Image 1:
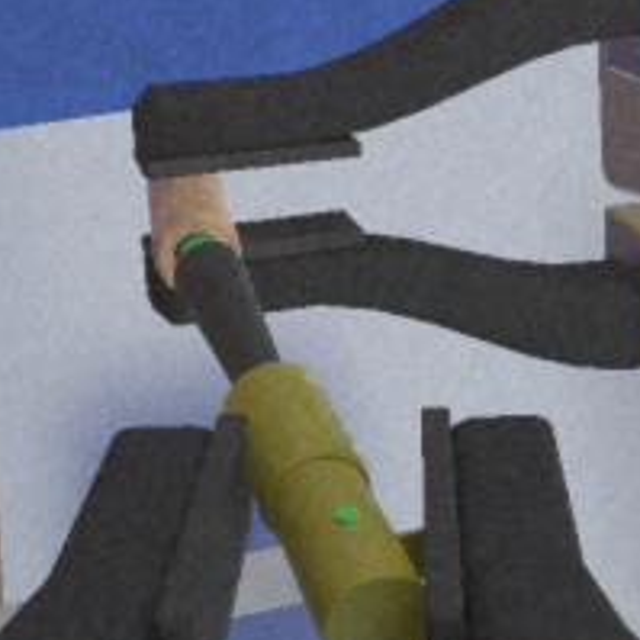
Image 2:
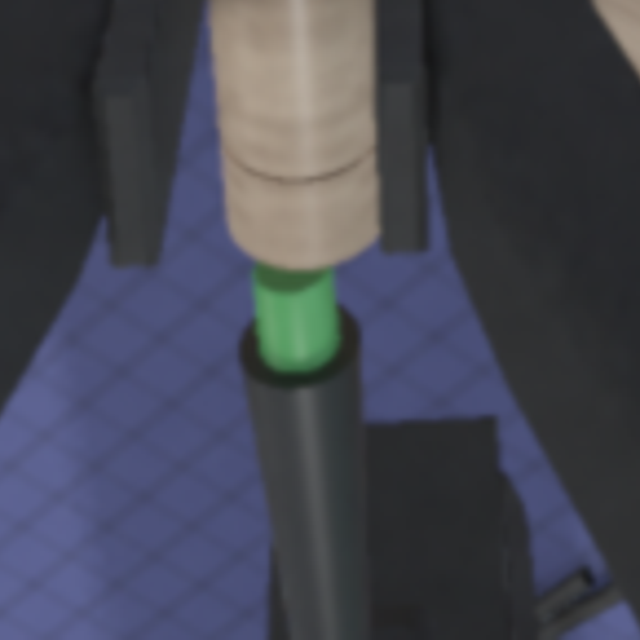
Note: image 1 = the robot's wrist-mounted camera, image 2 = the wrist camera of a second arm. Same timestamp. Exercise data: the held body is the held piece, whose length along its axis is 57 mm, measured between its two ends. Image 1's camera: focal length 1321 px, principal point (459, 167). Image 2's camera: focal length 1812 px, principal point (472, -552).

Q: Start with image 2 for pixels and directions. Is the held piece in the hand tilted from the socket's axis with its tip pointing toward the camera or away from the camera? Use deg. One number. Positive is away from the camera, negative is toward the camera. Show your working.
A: Tip at (291, 266)
20 mm back along its center line: (324, 576)
If it were straight, that would be at (311, 545)
The difference has a component of 34.0 px toward the camera
At about 17.2 px/mm, that's 34.0 / 17.2 = 2.0 mm
Its back end leans asin(2.0 / 20) = 6° that way, so its tip points away from the camera
Answer: 6
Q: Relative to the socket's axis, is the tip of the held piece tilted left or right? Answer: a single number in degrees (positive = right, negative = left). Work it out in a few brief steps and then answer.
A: Tip at (291, 266)
20 mm back along its center line: (324, 576)
If it were straight, that would be at (311, 545)
The difference has a component of 11.1 px right
At about 18.68 px/mm, that's 11.1 / 18.68 = 0.6 mm
Its back end leans asin(0.6 / 20) = 2° that way, so its tip points left
Answer: -2
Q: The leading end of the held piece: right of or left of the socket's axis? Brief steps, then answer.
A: Tip at (291, 266), socket at (309, 211)
Gap along the axis ≈ 3.4 mm
Pushed straight in, it lands at (288, 213)
Its miss has a component of 21.6 px left
Scale that way ≈ 20.23 px/mm
Offset = 21.6 / 20.23 = 1.1 mm
Answer: Left
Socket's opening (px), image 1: (197, 255)
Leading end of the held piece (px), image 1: (200, 256)
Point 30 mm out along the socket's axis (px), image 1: (224, 385)
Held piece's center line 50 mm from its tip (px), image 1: (343, 552)
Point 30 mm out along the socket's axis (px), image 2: (336, 626)
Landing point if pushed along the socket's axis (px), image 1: (198, 245)
